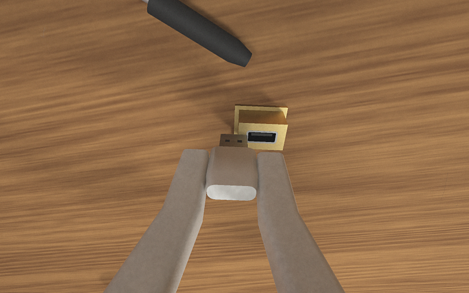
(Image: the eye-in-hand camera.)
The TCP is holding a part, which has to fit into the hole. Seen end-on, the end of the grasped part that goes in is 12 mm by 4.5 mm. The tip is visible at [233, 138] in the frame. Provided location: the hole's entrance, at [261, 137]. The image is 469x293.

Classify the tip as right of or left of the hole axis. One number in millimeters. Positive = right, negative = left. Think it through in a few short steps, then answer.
Tip at [233, 138], hole at [261, 137]
Gap along the axis ≈ 0.2 mm
Pushed straight in, it lands at [233, 137]
Its miss has a component of 27.9 px left
Scale that way ≈ 2.19 px/mm
Offset = 27.9 / 2.19 = 12.7 mm
So: -12.7
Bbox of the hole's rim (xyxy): [247, 131, 276, 142]
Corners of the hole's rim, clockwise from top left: [248, 131], [276, 133], [274, 142], [247, 141]
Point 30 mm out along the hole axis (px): [268, 184]
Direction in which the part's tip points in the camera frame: [0.02, -0.58, 0.81]
